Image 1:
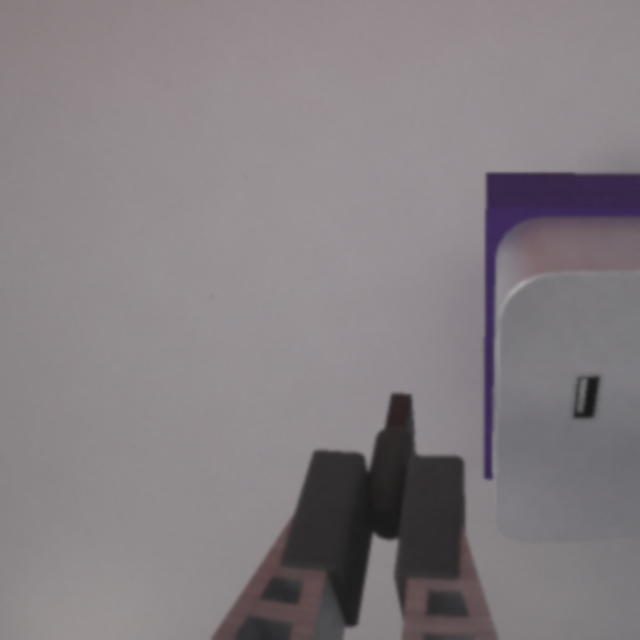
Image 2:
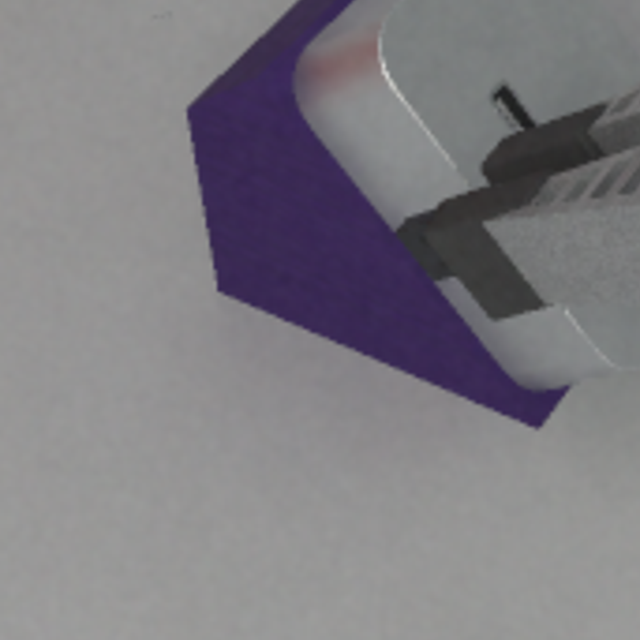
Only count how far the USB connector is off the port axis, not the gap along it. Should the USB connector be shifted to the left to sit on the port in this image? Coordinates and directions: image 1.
No
